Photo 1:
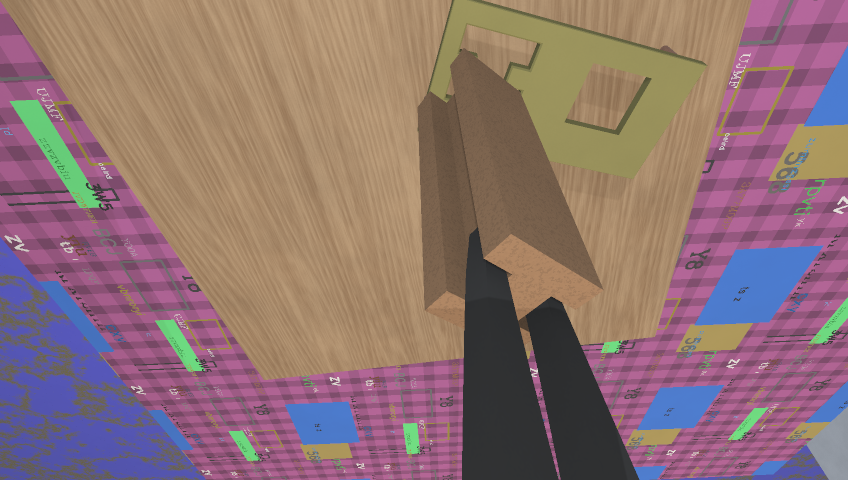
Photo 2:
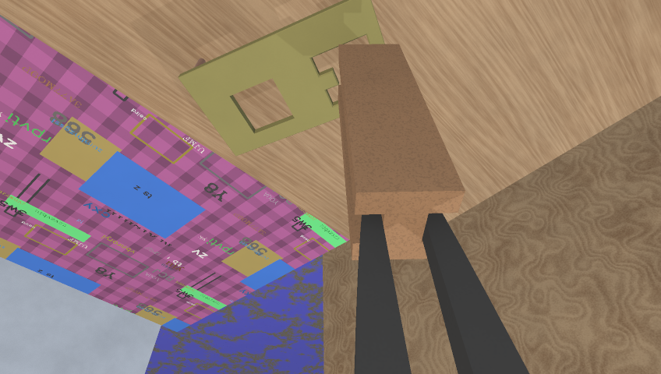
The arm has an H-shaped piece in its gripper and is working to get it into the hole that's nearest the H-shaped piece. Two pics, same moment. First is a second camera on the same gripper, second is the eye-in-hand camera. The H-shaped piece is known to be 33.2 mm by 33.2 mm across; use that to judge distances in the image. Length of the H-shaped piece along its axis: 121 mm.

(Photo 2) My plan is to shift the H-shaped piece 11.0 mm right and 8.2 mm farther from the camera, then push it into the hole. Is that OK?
No. That move goes the wrong way. Twist the H-shaped piece 22° counterclockwise, as seen from its tail end. Move the H-shaped piece 11.0 mm left and 8.2 mm farther from the camera. Then push it straight in.
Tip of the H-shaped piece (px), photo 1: (468, 99)
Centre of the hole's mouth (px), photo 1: (491, 72)
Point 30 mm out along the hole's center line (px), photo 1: (500, 99)
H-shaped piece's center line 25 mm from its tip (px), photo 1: (474, 125)
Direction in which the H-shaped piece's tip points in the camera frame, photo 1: [-0.03, -0.66, 0.75]
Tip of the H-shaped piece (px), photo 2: (367, 73)
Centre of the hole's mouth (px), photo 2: (348, 73)
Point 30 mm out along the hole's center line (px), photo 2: (351, 95)
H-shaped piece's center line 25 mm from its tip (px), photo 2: (371, 93)
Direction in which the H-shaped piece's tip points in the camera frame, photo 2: [-0.03, -0.66, 0.75]
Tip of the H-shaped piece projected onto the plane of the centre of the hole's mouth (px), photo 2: (363, 57)
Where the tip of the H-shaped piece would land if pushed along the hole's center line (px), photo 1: (463, 78)
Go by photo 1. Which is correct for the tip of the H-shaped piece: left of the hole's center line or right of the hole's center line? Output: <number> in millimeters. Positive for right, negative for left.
-13.7
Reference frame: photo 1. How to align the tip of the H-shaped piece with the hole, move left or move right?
Right
